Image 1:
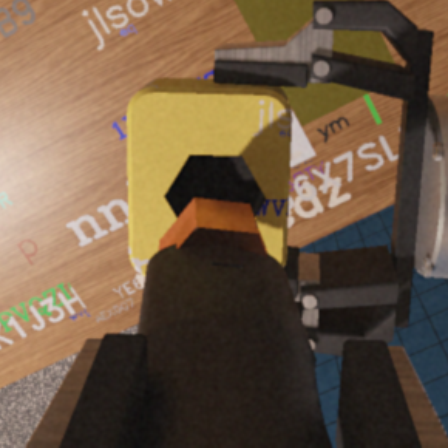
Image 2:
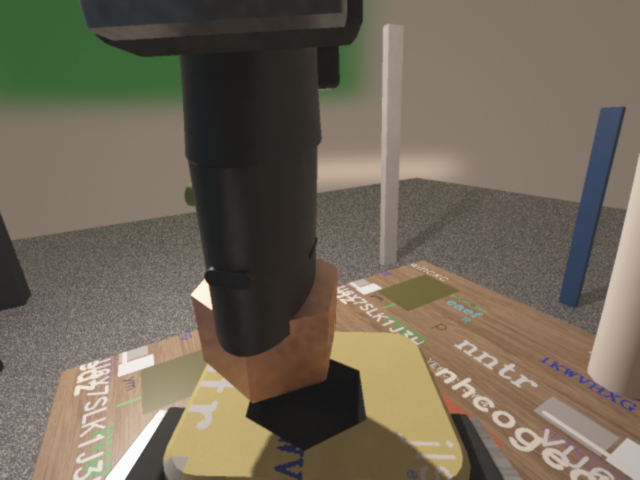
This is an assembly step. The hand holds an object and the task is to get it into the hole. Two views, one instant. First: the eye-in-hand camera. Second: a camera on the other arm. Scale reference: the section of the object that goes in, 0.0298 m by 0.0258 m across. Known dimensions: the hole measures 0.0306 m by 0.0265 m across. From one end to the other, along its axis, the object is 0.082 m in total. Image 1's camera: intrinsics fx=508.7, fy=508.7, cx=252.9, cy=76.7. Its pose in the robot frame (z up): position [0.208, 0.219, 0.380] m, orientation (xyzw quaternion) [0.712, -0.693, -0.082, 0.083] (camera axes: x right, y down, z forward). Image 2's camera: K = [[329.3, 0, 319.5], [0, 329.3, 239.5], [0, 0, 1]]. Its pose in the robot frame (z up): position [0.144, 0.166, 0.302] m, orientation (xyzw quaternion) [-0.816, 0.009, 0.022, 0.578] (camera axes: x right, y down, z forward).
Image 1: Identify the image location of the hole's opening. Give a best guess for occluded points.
(215, 197)
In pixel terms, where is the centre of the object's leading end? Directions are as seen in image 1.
(214, 243)
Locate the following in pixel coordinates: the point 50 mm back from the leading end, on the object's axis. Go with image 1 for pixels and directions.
(229, 380)
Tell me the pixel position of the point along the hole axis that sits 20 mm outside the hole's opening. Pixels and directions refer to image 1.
(209, 228)
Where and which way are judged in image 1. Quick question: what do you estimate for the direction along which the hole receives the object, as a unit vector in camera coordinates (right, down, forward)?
[0.00, -0.17, 0.99]
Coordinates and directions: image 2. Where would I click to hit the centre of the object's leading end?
(274, 347)
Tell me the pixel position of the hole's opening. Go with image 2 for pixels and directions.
(307, 391)
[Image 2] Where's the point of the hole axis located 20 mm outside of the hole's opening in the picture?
(308, 319)
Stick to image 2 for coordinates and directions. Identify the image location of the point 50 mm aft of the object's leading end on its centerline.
(259, 109)
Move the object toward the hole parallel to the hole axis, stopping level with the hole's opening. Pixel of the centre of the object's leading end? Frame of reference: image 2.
(275, 393)
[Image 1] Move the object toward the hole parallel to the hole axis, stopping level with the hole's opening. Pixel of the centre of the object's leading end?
(217, 221)
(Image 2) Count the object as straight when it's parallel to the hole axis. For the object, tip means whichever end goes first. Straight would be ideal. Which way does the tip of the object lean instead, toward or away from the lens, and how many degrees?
Away from the lens, 8°
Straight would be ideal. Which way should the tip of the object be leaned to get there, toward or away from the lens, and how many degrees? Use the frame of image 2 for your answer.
Toward the lens, 8°
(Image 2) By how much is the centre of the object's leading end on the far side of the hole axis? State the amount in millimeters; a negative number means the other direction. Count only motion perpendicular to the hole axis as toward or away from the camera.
-0.1
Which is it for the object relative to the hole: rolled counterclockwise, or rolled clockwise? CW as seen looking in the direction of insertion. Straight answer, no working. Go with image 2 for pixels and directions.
clockwise
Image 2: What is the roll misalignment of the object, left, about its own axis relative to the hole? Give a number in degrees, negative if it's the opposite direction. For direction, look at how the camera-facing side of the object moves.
9
